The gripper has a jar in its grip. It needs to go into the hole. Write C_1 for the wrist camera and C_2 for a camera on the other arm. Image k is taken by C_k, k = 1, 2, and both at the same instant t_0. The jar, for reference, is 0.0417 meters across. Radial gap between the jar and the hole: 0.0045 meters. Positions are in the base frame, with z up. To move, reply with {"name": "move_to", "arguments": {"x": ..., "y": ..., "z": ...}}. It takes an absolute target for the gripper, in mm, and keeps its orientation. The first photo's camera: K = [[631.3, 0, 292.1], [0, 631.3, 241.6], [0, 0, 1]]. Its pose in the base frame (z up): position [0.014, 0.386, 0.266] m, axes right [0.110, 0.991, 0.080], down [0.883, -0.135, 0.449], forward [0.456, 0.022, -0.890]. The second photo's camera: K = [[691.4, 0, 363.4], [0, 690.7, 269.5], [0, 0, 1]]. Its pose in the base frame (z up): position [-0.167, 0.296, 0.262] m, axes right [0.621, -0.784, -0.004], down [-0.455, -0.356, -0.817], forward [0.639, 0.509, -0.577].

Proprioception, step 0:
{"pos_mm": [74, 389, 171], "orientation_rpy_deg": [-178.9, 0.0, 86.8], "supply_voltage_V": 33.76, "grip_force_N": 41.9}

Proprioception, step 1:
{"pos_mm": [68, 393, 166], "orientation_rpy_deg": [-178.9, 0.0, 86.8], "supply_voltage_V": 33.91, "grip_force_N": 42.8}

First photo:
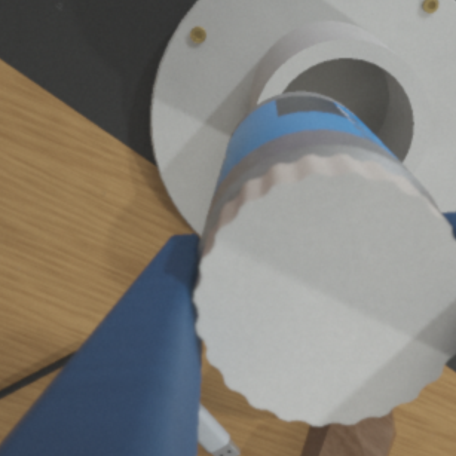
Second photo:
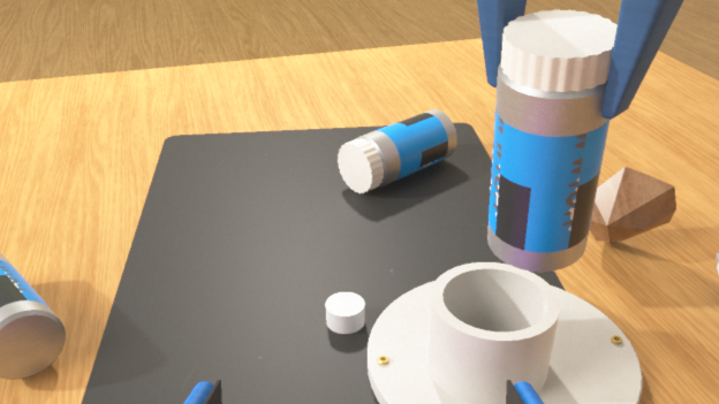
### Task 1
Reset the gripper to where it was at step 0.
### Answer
{"name": "move_to", "arguments": {"x": 74, "y": 389, "z": 171}}
